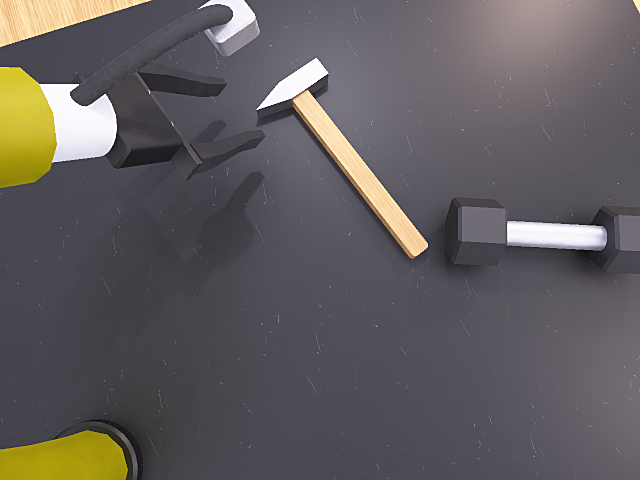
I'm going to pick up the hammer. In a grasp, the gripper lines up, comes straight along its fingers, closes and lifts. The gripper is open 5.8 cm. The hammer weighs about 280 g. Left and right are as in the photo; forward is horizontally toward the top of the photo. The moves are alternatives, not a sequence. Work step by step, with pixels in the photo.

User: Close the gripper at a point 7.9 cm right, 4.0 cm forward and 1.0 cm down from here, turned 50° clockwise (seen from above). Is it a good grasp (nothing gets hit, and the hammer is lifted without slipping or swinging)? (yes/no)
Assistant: Open fingertips: [312, 106] and [326, 54]
Their height above the table: 3.3 cm
Way in: clear.
Between the pads: nothing. They close 0.8 cm short of it.
Answer: no

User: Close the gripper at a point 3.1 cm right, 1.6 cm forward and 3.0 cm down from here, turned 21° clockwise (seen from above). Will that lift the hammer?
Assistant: Open fingertips: [266, 85] and [279, 136]
Their height above the table: 1.2 cm
Way in: clear.
The fingers overlap it by 1.7 cm from their tips.
Width at the pads: 1.6 cm
Once gripped, the pads press on it about 15° from head-on.
Weight: about 280 g
Center of mass: [304, 99]
The pads can hold that.
Answer: Yes.

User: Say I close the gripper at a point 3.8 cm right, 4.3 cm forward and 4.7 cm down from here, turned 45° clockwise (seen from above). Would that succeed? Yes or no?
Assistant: Open fingertips: [276, 118] and [284, 69]
Their height above the table: -0.4 cm
Way in: a finger hits the hammer at [256, 109].
Answer: No

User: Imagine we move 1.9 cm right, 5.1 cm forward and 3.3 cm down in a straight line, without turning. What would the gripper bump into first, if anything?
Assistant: Path of the gripper's tip: [238, 112] to [261, 80]
Height above the table: 4.3 cm to 1.0 cm
After 5.0 cm, a finger hits the hammer at [277, 102].
Answer: The hammer

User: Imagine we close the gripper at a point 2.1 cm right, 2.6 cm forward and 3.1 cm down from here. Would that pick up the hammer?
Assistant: Open fingertips: [247, 81] and [279, 123]
Their height above the table: 1.2 cm
Way in: clear.
The fingers overlap it by 1.5 cm from their tips.
Width at the pads: 1.0 cm
Once gripped, the pads press on it about 15° from head-on.
Weight: about 280 g
Center of mass: [304, 99]
The pads can hold that.
Answer: Yes

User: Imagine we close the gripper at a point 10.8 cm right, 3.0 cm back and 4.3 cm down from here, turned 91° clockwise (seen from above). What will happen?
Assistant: Open fingertips: [324, 172] and [368, 142]
Their height above the table: 0.0 cm
Way in: a finger hits the table at [317, 164].
Answer: A finger hits the table on the way in.
